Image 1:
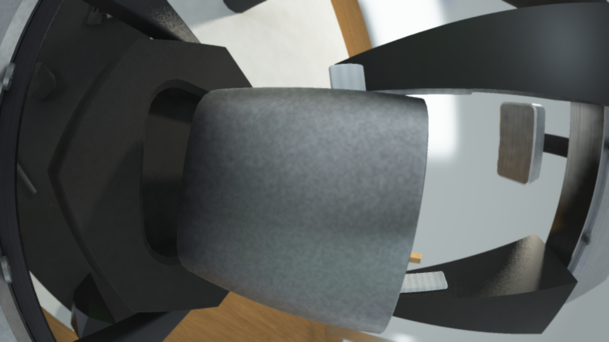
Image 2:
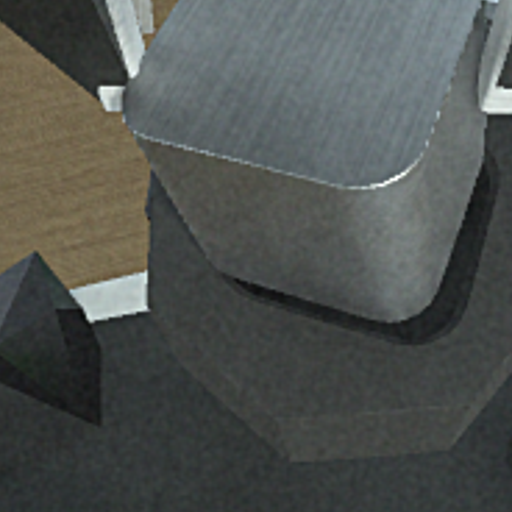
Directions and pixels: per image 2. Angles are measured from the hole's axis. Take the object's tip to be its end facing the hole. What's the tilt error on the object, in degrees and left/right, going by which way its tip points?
7° right
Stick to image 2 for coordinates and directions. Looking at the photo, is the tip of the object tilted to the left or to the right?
To the right.
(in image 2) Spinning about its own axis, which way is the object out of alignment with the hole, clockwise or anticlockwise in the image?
It's out clockwise.
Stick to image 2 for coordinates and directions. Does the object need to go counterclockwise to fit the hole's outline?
Yes
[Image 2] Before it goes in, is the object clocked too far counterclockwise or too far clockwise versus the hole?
clockwise
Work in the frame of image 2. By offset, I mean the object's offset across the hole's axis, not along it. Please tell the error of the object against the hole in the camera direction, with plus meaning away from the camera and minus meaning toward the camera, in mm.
-1.5 mm
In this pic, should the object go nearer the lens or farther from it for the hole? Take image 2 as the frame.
Farther
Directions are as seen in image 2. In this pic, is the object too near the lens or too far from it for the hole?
Too near
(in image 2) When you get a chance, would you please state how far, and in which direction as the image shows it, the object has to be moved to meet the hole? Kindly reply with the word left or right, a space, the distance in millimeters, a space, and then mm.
right 3.7 mm
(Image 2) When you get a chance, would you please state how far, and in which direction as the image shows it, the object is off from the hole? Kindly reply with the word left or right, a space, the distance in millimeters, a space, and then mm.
left 3.7 mm
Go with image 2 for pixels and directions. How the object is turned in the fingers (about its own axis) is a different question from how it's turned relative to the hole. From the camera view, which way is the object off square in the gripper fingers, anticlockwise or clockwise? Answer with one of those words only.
clockwise
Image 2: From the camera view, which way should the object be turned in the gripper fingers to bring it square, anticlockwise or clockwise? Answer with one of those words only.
anticlockwise
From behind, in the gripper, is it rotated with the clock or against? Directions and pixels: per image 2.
with
